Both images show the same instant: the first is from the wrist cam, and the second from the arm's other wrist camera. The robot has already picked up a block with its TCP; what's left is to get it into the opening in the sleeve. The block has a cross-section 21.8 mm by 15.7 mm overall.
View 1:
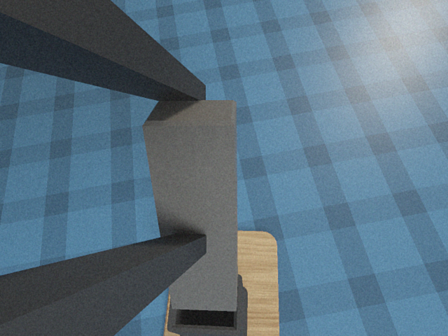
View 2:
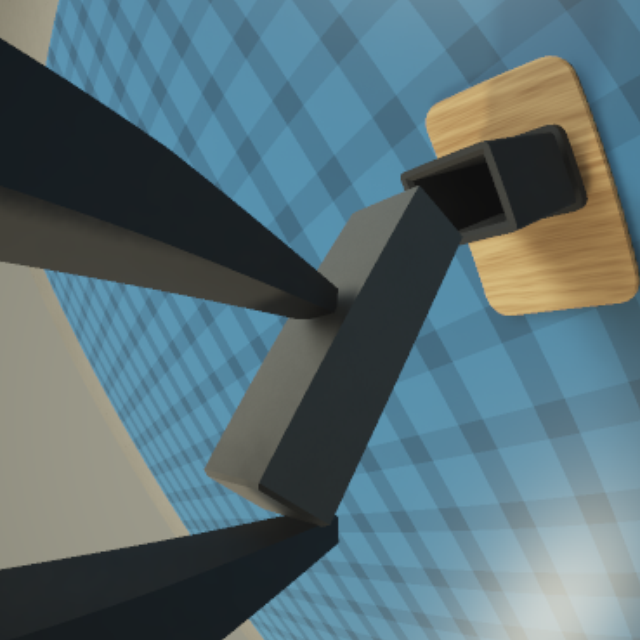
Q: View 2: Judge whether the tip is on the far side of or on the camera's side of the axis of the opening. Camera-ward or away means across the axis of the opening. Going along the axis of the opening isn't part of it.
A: Far side

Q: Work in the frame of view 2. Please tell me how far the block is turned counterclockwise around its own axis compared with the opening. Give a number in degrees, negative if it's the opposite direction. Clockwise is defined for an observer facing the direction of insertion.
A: 1

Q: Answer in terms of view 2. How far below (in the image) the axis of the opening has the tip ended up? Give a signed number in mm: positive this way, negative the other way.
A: 1.1

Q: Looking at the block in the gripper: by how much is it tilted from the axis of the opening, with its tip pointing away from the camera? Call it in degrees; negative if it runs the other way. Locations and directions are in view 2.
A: -1

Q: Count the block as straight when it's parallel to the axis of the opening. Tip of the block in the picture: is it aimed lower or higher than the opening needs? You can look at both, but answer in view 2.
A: higher

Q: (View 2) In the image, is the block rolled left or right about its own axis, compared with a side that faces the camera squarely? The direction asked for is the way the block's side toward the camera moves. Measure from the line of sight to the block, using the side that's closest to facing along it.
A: Right

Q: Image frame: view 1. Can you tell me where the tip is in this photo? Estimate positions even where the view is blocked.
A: (206, 292)

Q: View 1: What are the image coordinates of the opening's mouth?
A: (205, 302)

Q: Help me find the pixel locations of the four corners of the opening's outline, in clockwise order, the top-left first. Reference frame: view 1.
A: (179, 279), (235, 281), (233, 326), (174, 323)

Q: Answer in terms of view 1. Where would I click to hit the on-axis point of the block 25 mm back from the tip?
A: (202, 240)

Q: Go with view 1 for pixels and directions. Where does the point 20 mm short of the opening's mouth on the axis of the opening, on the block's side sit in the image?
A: (198, 294)

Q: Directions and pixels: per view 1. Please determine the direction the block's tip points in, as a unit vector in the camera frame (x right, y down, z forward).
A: [0.03, 0.86, 0.52]

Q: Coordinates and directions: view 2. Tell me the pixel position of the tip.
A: (407, 221)

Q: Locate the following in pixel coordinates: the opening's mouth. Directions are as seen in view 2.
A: (455, 200)

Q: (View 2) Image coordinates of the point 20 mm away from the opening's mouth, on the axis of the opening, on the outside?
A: (405, 216)

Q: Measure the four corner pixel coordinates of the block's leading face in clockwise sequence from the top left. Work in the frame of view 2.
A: (359, 212), (420, 186), (458, 232), (396, 251)

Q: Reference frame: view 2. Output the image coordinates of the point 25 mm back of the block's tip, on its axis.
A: (362, 304)

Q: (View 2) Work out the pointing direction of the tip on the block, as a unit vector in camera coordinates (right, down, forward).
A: [0.40, -0.85, 0.33]

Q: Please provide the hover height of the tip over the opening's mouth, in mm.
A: 17.3

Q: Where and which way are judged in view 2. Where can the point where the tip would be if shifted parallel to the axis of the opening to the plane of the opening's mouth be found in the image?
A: (449, 206)

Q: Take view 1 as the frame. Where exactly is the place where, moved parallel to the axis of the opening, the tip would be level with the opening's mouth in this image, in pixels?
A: (211, 299)

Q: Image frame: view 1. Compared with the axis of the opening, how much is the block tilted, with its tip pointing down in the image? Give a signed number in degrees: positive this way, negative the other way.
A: 30

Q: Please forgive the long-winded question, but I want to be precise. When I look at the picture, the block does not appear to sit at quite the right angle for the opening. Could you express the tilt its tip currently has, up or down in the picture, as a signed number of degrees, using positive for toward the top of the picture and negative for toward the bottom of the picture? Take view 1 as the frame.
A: -30°

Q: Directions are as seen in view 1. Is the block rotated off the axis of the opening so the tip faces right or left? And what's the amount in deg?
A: 2° left

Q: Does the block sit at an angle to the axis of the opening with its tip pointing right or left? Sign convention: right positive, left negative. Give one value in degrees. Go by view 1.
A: -2
